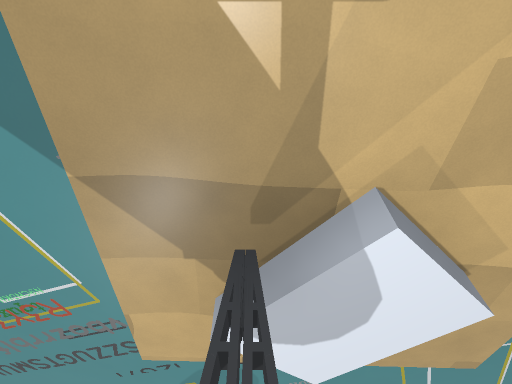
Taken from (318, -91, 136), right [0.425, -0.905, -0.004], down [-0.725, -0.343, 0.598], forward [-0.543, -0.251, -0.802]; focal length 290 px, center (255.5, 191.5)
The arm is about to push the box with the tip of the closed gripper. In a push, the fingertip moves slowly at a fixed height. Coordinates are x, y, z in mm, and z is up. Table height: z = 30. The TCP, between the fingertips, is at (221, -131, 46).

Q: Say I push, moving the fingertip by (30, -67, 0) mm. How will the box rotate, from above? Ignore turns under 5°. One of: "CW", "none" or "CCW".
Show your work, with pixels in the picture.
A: The push goes from (245, 256) to (402, 258).
In the picture, it goes mostly right.
The center of mass is at (339, 305). Projected to the push's height, it's at (340, 309).
The push's line passes above the center of mass.
Pushing right, above the center of mass, turns it clockwise.
Answer: CW
